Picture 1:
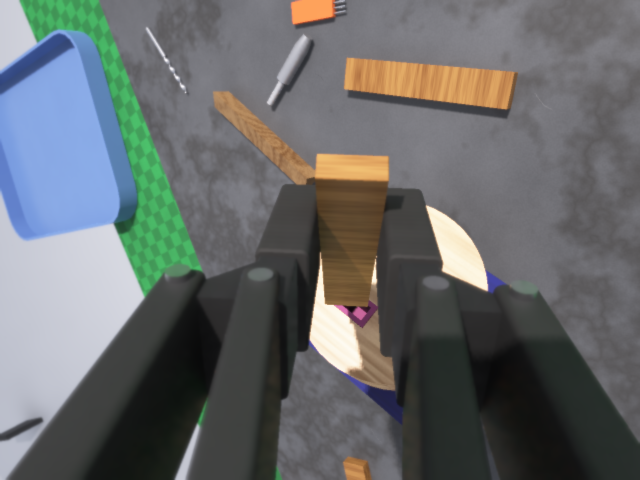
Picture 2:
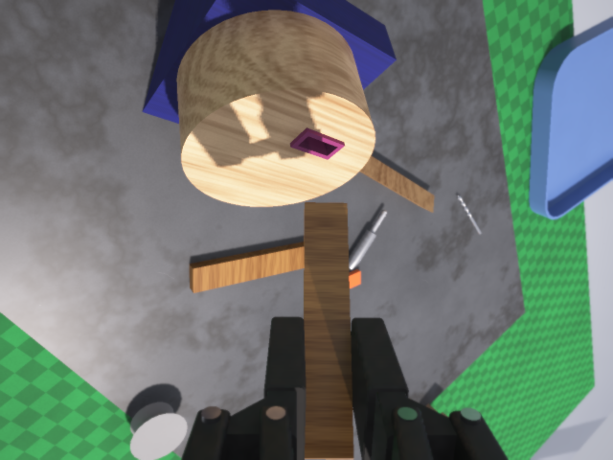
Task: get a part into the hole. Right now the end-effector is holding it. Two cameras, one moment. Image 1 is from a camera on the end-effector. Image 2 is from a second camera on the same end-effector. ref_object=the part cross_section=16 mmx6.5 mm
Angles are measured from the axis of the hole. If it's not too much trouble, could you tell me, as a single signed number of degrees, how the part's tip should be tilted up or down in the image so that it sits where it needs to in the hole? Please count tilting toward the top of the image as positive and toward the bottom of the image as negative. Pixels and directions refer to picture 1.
+5°

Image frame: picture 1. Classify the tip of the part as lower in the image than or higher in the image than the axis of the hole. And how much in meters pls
Lower, 0.0054 m

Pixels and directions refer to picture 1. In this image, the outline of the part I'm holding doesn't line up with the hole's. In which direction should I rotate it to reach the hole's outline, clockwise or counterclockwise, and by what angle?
Clockwise, 38°.

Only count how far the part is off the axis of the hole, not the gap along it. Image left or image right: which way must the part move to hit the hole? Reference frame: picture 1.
Image left

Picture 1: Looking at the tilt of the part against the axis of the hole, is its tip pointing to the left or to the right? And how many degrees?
Left, 10°

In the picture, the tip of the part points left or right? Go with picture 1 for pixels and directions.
left
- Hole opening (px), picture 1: (351, 302)
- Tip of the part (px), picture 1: (346, 297)
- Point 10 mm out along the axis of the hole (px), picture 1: (347, 297)
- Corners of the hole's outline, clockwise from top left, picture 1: (342, 285), (371, 307), (360, 320), (332, 297)
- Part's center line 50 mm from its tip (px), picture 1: (349, 240)
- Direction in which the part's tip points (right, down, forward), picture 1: [0.03, 0.43, 0.90]
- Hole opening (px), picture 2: (318, 146)
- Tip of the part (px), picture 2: (325, 205)
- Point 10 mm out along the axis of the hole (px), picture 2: (322, 166)
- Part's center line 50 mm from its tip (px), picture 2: (326, 338)
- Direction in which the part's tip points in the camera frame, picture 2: [0.01, -0.94, 0.35]
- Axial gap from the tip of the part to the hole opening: 0.0314 m
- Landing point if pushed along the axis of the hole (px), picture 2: (311, 139)
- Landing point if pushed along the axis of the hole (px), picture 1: (357, 314)
